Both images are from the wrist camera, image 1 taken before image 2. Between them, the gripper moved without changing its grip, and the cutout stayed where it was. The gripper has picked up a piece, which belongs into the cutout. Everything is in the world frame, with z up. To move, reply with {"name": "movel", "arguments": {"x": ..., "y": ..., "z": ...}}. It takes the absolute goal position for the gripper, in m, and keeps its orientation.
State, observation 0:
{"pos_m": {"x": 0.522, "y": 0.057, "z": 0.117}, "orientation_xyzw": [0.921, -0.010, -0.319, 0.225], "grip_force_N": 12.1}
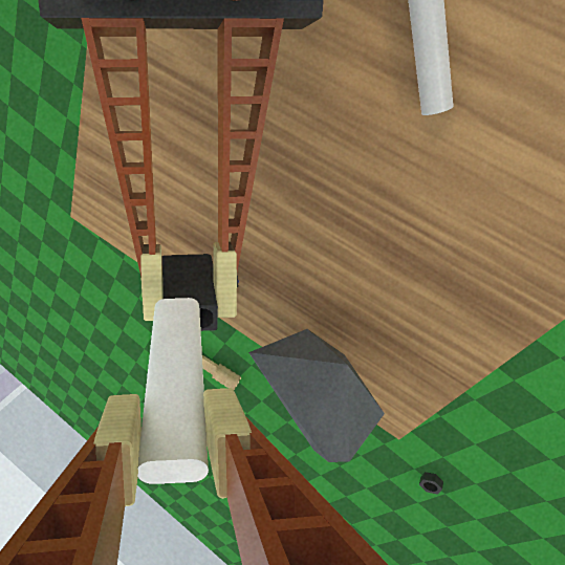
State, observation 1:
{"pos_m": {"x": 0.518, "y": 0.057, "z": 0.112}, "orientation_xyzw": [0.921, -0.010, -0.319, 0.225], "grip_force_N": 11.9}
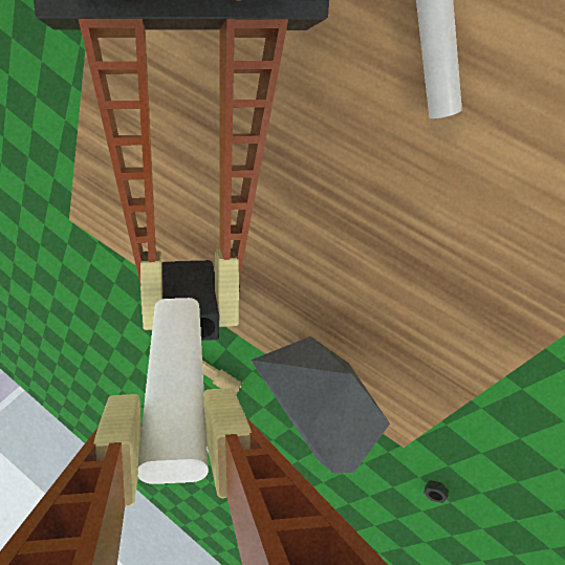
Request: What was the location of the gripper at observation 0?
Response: {"x": 0.522, "y": 0.057, "z": 0.117}

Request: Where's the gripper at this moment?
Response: {"x": 0.518, "y": 0.057, "z": 0.112}
